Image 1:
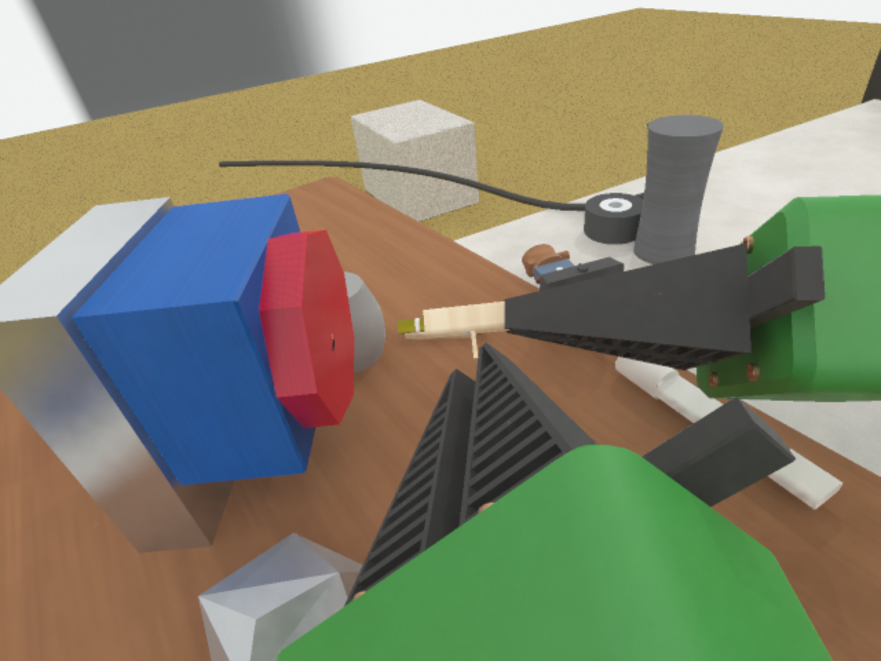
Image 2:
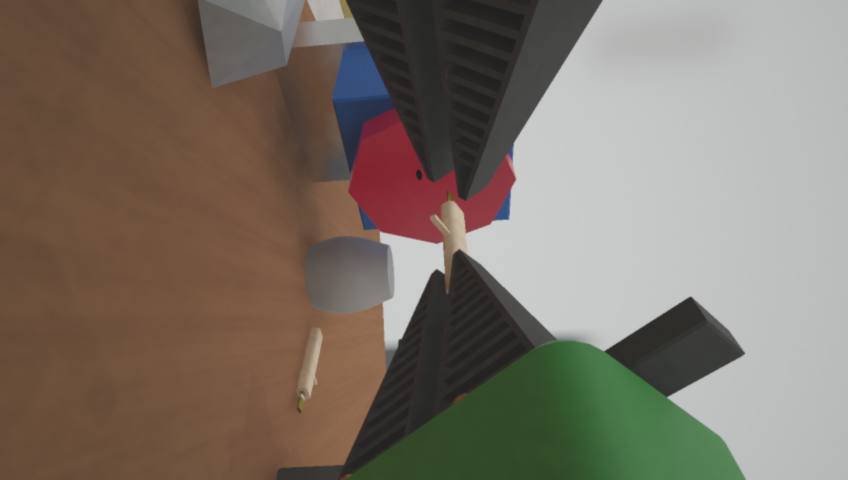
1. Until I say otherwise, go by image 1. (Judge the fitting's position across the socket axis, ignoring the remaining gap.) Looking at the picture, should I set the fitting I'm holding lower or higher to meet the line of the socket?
lower

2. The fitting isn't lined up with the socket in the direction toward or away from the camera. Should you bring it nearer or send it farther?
Farther

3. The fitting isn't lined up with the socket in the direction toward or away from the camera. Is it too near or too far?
Too near
